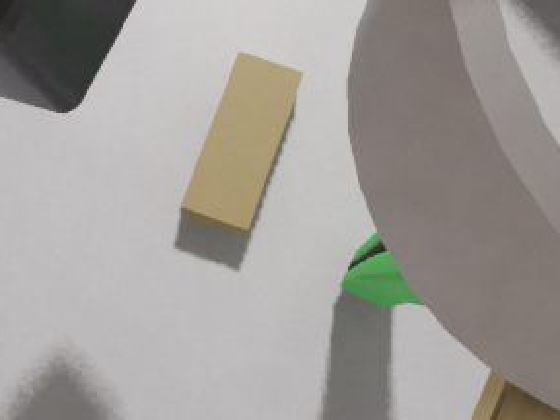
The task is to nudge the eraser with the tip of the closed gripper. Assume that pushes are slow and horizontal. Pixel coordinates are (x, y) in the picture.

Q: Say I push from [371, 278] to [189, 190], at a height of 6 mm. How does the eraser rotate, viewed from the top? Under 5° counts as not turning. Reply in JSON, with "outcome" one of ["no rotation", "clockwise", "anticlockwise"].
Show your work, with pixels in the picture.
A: In the picture, it goes mostly left.
The center of mass is at [241, 144].
The push's line passes below the center of mass.
Pushing left, below the center of mass, turns it clockwise.
Answer: {"outcome": "clockwise"}
